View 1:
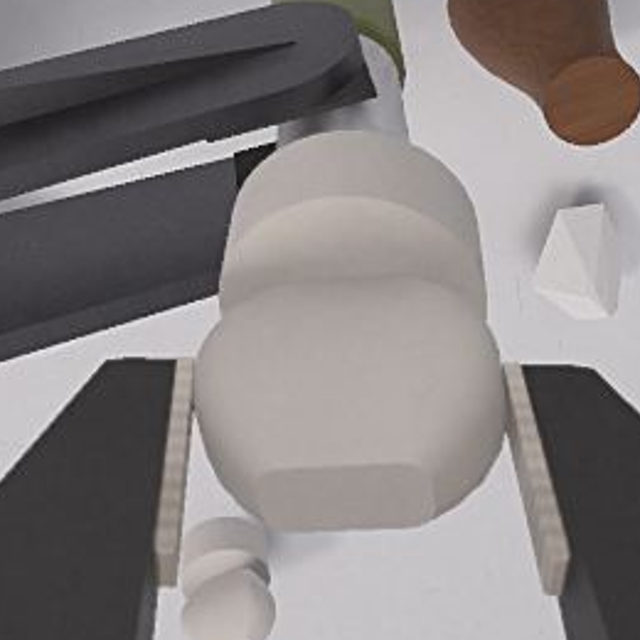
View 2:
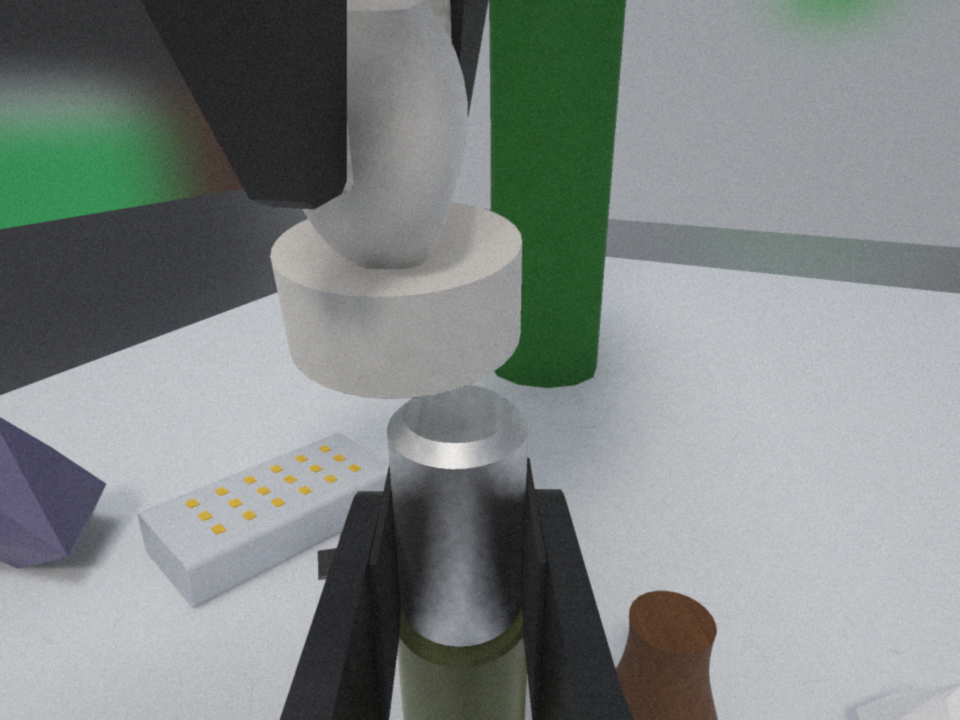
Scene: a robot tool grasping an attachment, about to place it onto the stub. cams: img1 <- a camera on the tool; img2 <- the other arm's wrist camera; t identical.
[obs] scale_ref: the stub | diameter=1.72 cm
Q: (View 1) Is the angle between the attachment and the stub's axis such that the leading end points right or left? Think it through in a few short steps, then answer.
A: Leading end at [354, 232]
30 mm back along its center line: [345, 462]
If it were straight, that would be at [374, 461]
The difference has a component of 28.6 px left
At about 12.13 px/mm, that's 28.6 / 12.13 = 2.4 mm
Its tail end leans asin(2.4 / 30) = 5° that way, so its leading end points right
Answer: right
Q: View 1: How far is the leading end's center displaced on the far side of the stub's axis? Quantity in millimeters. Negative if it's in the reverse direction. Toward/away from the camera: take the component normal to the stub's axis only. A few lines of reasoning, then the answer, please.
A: View 1: leading end at [354, 232], stub at [349, 220]
View 2: leading end at [406, 334], stub at [457, 411]
Let g be the gap along the axis, d the offset away from view 1's camera, and s the offset to the right in view 1
s ≈ 0.4 mm
In view 1 it looks 1.4 mm out along the axis: 0.6 g + 0.8 d = 1.4
In view 2 it looks 9.1 mm out along the axis: 0.84 g - 0.1 d + 0.53 s = 9.1
Solving: g = 9.9 mm, d = -5.7 mm
Answer: -5.7
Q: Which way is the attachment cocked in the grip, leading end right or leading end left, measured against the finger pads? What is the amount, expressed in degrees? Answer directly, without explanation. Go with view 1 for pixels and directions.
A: right, 4°
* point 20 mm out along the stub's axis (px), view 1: [360, 343]
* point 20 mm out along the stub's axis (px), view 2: [453, 252]
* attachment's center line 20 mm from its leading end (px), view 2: [391, 159]
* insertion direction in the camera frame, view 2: [0.00, 0.88, 0.47]
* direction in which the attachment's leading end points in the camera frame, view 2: [0.02, 0.84, 0.54]
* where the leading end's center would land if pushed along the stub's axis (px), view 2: [410, 406]
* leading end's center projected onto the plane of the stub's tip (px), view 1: [349, 178]
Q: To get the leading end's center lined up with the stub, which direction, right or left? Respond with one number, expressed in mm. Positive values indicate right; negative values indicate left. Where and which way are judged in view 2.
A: +5.6
